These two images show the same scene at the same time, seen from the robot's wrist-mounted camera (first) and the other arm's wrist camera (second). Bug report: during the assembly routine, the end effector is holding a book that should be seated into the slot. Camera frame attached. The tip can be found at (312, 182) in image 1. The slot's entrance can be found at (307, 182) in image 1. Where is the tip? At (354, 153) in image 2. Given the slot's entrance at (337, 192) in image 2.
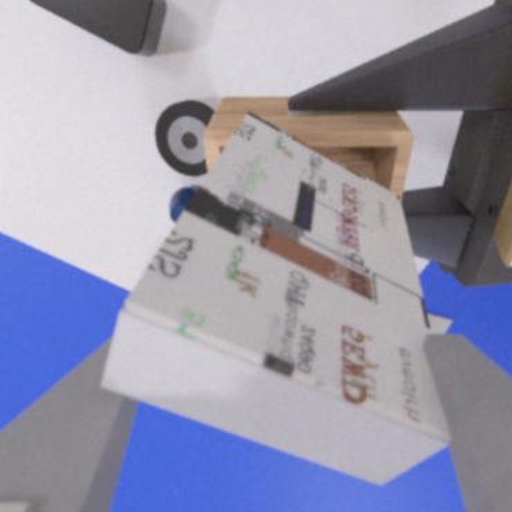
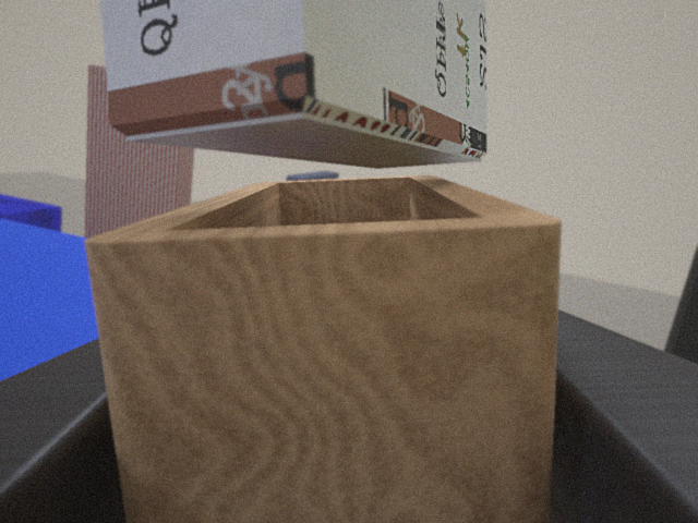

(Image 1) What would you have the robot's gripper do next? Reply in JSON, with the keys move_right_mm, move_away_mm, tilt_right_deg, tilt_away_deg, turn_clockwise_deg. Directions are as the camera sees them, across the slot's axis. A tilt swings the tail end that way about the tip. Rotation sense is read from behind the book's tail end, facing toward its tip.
{"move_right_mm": -2.0, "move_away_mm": 2.4, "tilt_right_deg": 6, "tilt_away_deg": 1, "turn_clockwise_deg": -26}

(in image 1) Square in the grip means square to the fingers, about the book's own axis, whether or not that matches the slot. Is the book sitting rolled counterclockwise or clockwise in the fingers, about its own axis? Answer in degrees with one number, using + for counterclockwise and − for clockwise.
-26
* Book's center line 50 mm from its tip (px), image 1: (301, 256)
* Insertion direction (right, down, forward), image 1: [0.00, -0.68, 0.73]
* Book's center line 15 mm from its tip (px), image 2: (350, 42)
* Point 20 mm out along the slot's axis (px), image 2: (330, 46)
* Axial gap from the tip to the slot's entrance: 5.5 mm
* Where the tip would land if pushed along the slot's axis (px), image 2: (356, 193)
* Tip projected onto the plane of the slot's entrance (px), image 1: (311, 176)

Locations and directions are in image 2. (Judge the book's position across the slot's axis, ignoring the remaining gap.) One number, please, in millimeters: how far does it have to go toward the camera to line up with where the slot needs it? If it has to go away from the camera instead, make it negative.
-1.7 mm

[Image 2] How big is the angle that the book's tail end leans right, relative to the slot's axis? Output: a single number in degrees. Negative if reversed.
0
